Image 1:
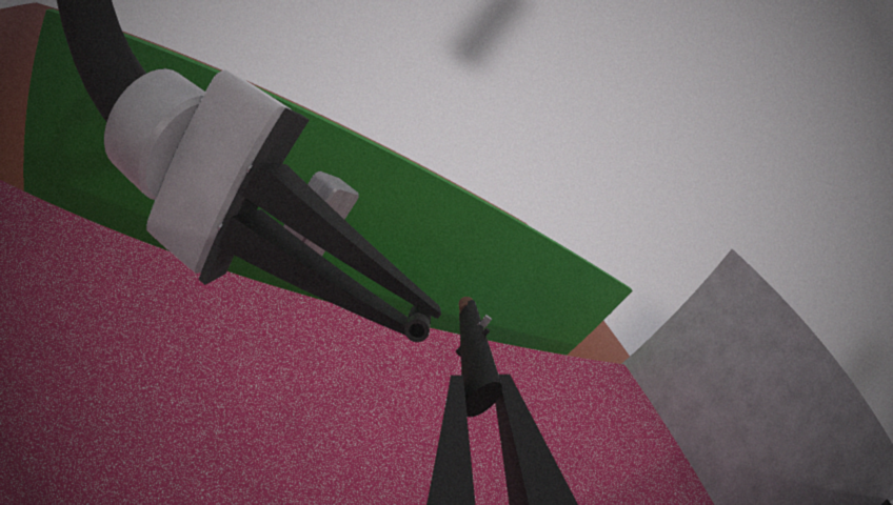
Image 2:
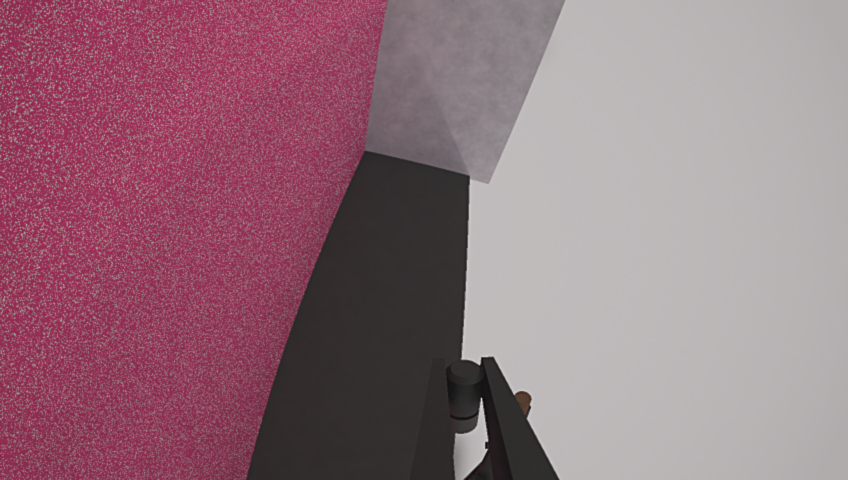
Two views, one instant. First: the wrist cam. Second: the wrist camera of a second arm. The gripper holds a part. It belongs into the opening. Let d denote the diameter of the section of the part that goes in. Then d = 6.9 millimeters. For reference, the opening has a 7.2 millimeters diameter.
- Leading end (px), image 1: (466, 303)
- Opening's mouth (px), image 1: (416, 331)
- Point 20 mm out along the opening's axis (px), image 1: (413, 349)
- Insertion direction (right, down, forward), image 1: [0.00, -0.18, 0.98]
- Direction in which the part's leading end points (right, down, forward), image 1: [-0.02, -0.28, 0.96]
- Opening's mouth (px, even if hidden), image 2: (460, 421)
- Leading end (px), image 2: (523, 397)
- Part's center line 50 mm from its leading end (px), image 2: (494, 464)
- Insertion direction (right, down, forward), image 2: [0.00, -0.95, -0.30]
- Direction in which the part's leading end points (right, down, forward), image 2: [0.08, -0.93, -0.37]
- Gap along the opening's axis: 0.5 mm
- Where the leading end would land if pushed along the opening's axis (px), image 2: (523, 396)
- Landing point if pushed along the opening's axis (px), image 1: (466, 302)
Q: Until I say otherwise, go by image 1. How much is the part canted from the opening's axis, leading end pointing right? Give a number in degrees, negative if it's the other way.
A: -1
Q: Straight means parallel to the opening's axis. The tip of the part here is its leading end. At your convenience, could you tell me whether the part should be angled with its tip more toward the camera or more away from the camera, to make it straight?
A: Away
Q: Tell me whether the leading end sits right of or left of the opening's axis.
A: Right
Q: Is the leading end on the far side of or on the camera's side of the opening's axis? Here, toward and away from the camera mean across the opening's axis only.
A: Camera's side
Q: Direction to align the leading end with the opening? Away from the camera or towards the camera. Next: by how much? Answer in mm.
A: Away, 14.9 mm
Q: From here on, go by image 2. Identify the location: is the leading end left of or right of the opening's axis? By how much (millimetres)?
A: Right, 20.6 mm
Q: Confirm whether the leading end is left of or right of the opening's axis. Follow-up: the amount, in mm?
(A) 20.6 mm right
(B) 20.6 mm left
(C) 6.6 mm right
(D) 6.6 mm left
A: A
